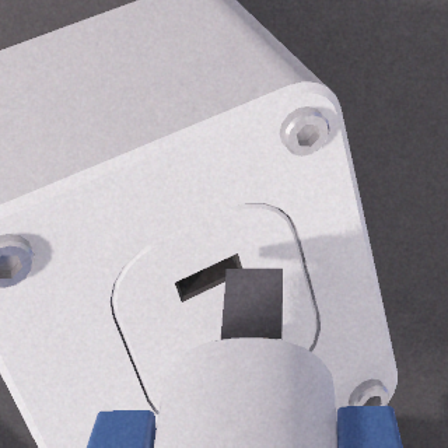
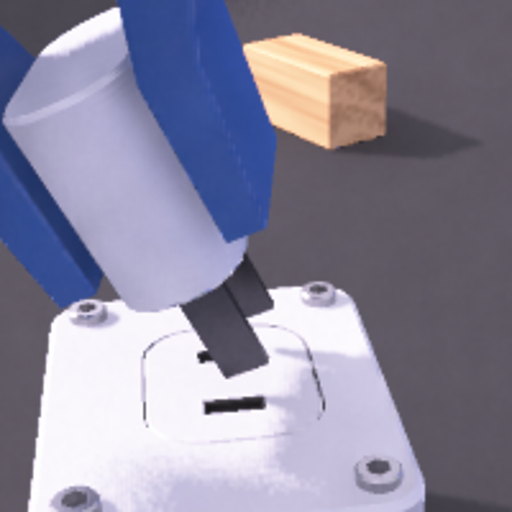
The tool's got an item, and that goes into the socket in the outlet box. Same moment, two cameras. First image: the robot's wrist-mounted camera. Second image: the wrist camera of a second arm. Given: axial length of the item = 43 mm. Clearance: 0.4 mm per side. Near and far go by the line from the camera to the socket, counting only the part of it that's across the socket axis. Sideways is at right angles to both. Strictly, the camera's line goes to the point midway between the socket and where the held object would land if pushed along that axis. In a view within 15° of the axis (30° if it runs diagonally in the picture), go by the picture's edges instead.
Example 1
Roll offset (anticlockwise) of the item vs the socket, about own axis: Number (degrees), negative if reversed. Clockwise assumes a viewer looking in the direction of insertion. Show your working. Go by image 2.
Across its leading end, its midline runs from (231, 348) to (273, 333)
Matched to the socket, that would run from (231, 351) to (272, 331)
So it's rolled about 11° clockwise
Answer: -11
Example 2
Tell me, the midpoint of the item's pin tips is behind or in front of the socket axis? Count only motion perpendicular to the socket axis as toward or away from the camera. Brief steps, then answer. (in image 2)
Image 2: leading end at (251, 341), socket at (230, 378)
Image 1: leading end at (256, 311), socket at (222, 316)
Let g be the gap along the axis, d the offset away from image 2's camera, and s the offset to the right in image 2
s ≈ 3.2 mm
In image 2 it looks 4.8 mm out along the axis: 0.85 g + 0.53 d - 0.01 s = 4.8
In image 1 it looks 1.5 mm out along the axis: 0.69 g - 0.71 d + 0.14 s = 1.5
Solving: g = 4.1 mm, d = 2.5 mm
Answer: Behind
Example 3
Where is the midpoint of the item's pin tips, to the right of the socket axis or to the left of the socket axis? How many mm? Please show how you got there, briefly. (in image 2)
Leading end at (251, 341), socket at (230, 378)
Gap along the axis ≈ 4.2 mm
Pushed straight in, it lands at (253, 367)
Its miss has a component of 23.6 px to the right
Scale that way ≈ 7.42 px/mm
Offset = 23.6 / 7.42 = 3.2 mm
Answer: 3.2 mm right
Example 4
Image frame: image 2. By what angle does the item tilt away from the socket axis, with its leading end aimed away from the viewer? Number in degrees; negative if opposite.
+3
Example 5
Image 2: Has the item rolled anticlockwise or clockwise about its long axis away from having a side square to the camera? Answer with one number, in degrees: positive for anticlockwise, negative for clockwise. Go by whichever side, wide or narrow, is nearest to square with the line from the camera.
-21
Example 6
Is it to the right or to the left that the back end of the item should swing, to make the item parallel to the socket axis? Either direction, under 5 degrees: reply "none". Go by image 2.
Right
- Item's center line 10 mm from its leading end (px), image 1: (253, 382)
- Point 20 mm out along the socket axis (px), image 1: (288, 438)
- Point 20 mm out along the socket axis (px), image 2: (221, 242)
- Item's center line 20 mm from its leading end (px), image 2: (179, 220)
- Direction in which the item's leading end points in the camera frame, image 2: [0.40, 0.72, 0.57]
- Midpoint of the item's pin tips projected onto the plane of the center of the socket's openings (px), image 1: (243, 290)
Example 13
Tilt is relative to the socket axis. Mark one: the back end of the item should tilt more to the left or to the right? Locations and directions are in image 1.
right
